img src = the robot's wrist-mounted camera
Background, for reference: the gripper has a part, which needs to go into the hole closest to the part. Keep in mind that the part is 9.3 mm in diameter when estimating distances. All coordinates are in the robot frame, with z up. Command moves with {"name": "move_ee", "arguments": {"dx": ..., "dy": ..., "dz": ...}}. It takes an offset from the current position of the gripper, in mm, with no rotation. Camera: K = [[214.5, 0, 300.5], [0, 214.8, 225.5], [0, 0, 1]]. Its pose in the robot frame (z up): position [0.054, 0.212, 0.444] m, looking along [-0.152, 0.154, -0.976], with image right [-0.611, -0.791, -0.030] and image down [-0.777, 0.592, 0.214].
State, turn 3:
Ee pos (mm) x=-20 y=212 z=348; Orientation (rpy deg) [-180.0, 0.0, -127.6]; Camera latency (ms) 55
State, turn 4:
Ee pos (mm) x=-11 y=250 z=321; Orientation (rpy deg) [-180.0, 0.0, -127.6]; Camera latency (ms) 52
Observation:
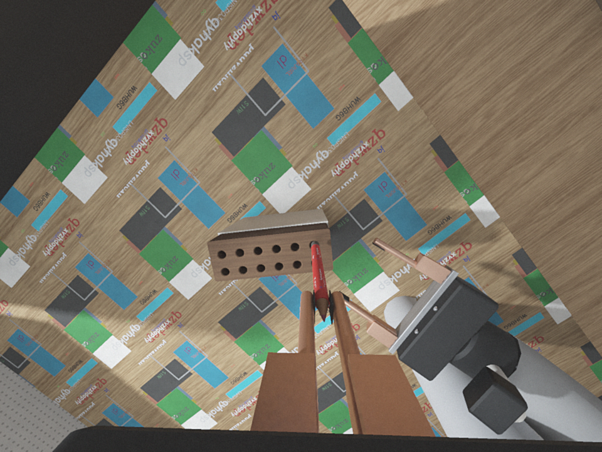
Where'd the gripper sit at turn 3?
x=-20 y=212 z=348
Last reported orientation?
[-180.0, 0.0, -127.6]
